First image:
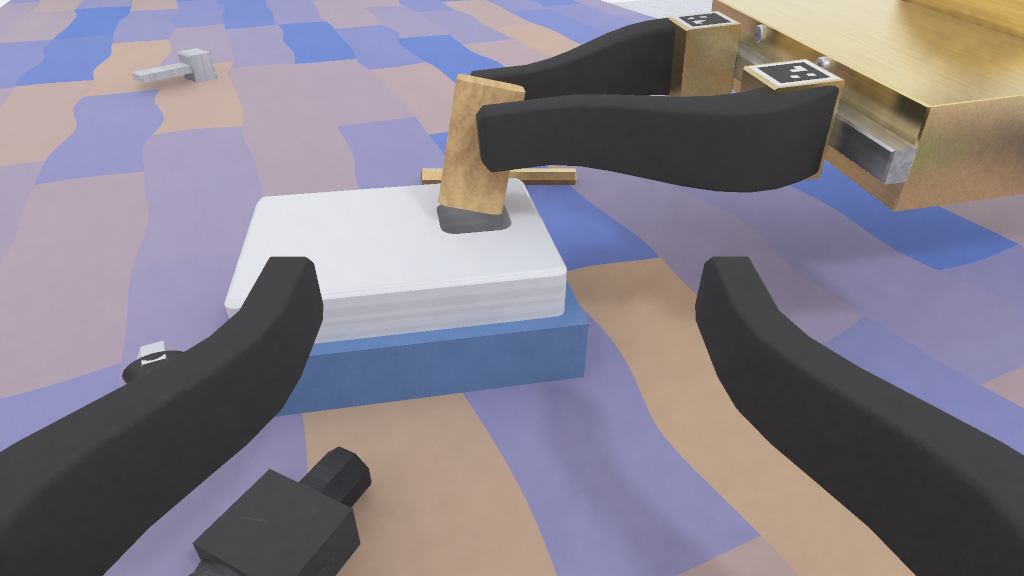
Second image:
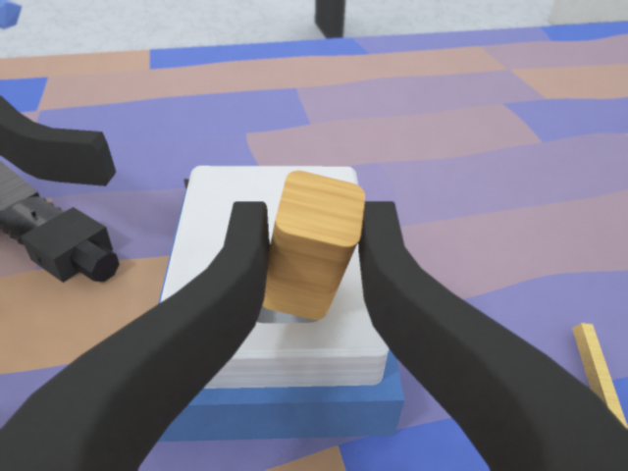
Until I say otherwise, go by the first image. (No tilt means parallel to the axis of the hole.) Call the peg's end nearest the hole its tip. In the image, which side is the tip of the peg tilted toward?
Left
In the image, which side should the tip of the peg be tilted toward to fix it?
Right
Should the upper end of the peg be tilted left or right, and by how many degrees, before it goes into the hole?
Left, 11.4 degrees
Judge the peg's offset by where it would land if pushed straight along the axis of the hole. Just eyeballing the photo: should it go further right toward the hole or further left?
It should go further right.
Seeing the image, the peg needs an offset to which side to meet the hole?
The right
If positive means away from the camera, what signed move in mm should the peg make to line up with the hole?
-2.9 mm
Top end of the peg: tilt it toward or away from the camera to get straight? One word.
toward
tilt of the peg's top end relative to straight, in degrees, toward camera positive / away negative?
-9.7°
